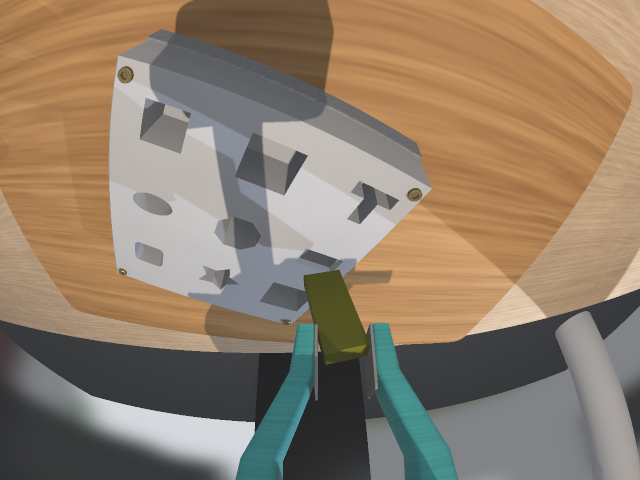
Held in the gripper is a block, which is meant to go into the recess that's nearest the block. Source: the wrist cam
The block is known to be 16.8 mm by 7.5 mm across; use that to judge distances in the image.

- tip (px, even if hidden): (321, 277)
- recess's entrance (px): (318, 261)
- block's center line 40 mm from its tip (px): (344, 347)
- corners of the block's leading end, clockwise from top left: (304, 275), (337, 269), (337, 280), (305, 285)
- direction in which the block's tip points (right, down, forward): [-0.21, -0.55, 0.81]
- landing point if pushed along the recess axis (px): (321, 257)
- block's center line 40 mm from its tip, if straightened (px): (321, 360)
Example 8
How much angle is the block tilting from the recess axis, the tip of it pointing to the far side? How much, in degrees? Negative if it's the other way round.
15
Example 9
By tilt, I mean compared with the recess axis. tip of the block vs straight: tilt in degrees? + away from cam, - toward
+15°
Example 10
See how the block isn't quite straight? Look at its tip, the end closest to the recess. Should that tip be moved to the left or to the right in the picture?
Right
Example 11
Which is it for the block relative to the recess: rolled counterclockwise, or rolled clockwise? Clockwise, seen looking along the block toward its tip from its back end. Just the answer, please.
counterclockwise
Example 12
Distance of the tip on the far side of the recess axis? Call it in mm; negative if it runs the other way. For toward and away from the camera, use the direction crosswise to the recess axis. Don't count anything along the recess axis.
-3
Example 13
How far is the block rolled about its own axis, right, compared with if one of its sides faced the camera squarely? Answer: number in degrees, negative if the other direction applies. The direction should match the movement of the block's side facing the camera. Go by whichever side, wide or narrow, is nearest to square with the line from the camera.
12
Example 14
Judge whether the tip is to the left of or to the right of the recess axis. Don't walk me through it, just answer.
right
